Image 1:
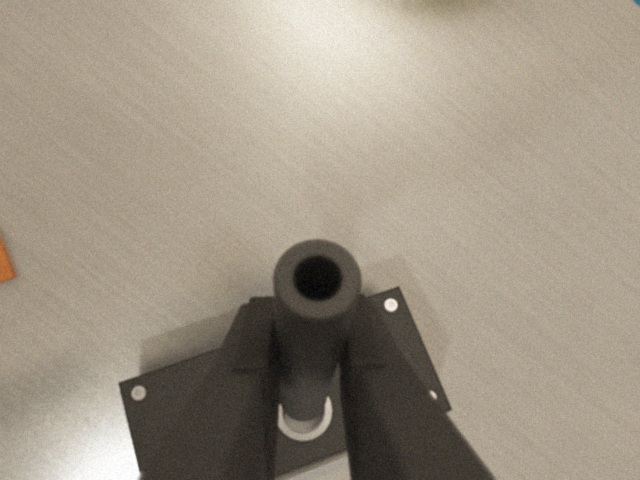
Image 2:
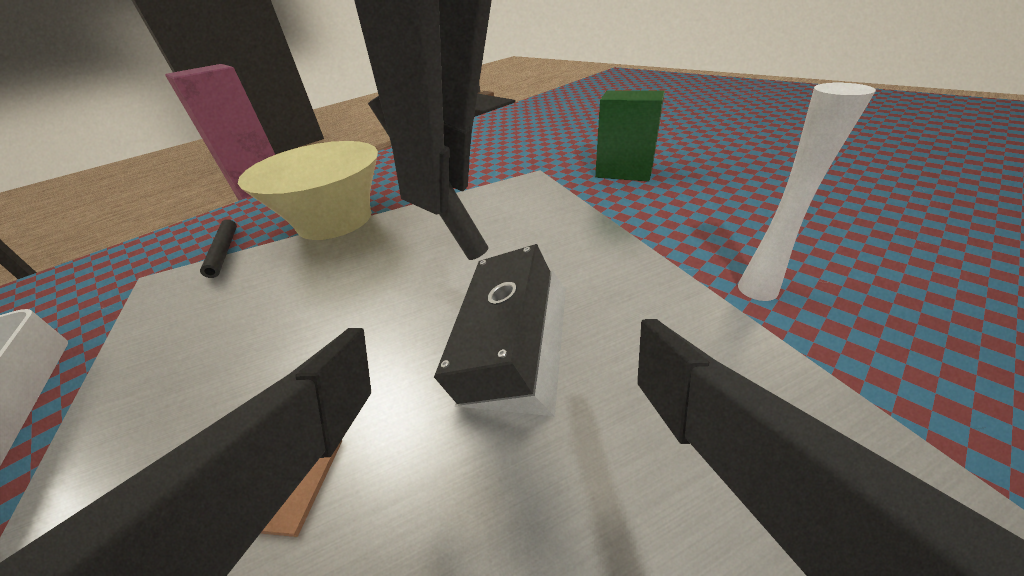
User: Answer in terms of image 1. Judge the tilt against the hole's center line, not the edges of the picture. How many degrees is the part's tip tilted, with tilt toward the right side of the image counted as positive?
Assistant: -2°
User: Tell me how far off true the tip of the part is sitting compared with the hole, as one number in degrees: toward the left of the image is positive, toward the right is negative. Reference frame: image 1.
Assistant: 2°
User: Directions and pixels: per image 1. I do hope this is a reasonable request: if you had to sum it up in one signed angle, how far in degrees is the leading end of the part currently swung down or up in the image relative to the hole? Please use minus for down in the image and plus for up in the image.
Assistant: -3°
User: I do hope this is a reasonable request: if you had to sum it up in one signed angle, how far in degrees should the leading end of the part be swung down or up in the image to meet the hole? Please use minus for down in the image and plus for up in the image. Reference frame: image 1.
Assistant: +3°
